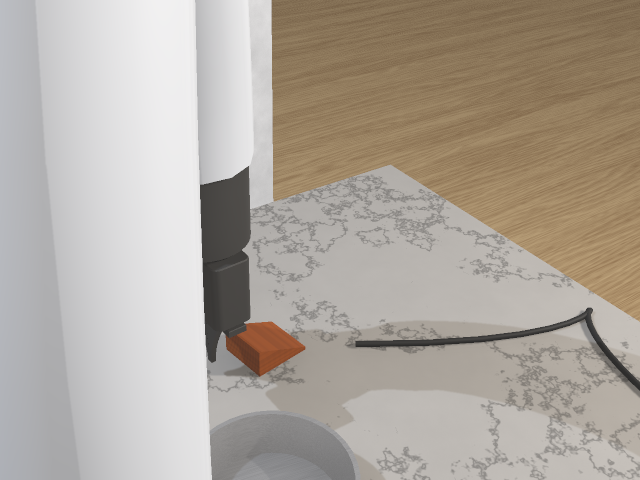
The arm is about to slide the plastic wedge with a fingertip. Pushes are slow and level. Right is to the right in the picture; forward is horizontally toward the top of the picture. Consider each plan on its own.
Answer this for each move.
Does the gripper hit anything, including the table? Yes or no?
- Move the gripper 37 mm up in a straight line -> No
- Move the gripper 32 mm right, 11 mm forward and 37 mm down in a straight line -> Yes
